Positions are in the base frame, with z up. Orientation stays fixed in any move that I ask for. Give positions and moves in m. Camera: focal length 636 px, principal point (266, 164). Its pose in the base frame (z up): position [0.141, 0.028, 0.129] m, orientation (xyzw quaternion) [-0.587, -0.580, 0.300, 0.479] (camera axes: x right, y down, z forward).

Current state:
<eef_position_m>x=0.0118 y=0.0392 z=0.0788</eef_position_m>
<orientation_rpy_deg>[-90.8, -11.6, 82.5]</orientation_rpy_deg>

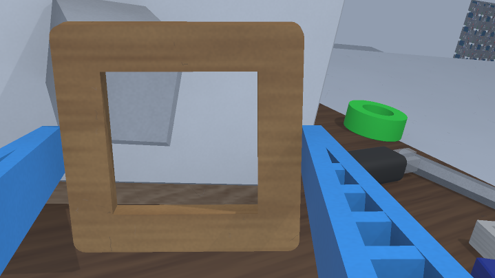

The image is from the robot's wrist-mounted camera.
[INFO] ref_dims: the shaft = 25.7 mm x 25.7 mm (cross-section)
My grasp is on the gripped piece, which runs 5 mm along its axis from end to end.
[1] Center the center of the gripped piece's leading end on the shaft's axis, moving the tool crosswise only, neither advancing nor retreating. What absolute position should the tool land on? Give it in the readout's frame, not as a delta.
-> x=0.0144 y=0.0288 z=0.0830
